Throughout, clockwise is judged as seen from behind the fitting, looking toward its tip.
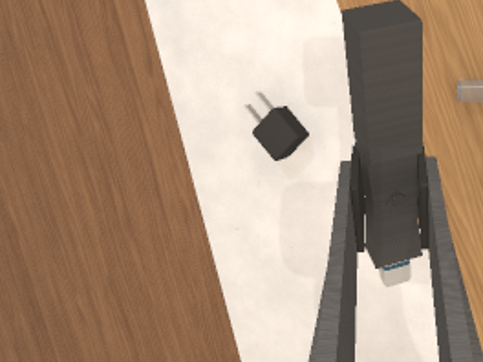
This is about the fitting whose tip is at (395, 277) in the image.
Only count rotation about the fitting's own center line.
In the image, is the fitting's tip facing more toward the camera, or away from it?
Away

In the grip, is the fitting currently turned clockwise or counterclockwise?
Counterclockwise
